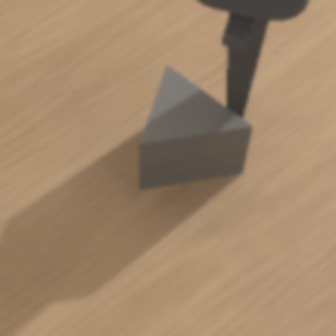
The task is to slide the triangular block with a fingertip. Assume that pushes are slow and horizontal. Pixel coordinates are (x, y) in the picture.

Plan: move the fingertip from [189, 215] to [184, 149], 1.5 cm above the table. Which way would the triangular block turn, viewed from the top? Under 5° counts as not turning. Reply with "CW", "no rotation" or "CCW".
no rotation
